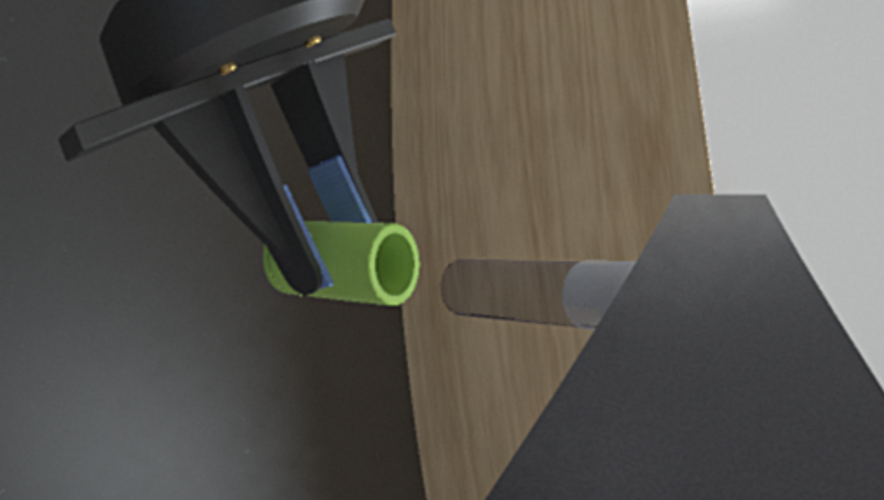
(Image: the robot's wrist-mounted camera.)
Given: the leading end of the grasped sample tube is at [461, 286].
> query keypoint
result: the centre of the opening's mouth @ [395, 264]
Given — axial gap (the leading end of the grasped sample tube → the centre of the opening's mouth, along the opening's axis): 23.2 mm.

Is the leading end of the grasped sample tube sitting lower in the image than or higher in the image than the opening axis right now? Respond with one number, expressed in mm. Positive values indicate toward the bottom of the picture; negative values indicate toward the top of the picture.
4.7
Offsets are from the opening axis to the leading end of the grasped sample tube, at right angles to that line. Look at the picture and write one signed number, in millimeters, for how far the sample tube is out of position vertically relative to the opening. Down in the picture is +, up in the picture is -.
+4.7 mm
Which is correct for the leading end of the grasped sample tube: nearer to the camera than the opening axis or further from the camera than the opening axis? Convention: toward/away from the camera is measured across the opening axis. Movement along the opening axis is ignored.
Nearer
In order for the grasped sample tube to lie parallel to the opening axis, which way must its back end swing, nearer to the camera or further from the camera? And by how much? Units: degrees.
Further, 18°
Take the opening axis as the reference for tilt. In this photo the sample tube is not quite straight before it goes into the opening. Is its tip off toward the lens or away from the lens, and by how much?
Away from the lens, 18°
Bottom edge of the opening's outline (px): [394, 296]
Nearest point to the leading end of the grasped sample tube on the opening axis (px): [465, 268]
